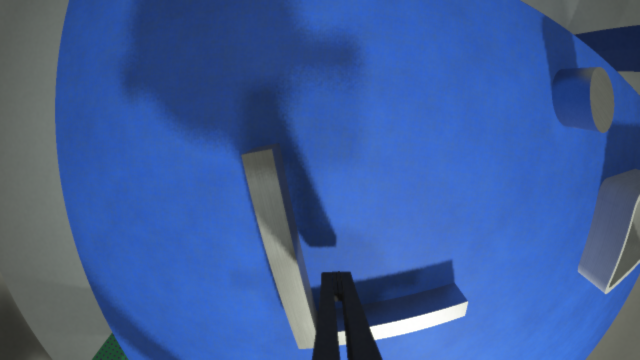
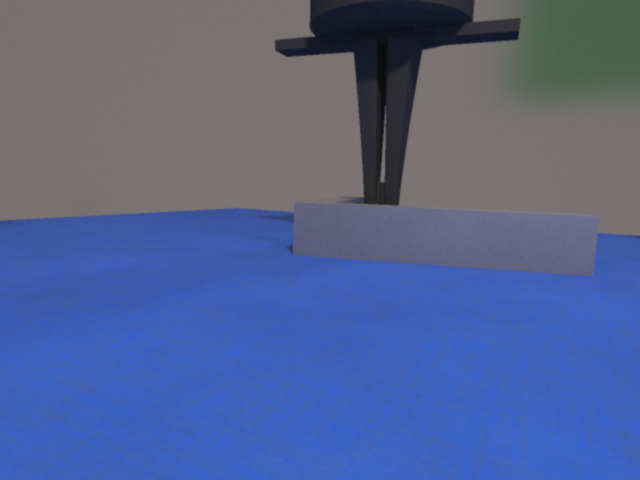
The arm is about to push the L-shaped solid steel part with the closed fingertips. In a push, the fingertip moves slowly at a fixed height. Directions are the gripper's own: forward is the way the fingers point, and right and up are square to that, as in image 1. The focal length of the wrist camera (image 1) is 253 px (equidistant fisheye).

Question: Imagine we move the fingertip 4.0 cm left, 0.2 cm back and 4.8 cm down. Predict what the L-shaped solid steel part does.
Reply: It slides, and turns counterclockwise by about 20° (seen from above).

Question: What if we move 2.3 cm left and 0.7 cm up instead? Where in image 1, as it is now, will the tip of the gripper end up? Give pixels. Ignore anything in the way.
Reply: (295, 265)

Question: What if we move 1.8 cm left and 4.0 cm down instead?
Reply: (307, 319)

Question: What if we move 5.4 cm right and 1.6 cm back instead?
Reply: (430, 285)
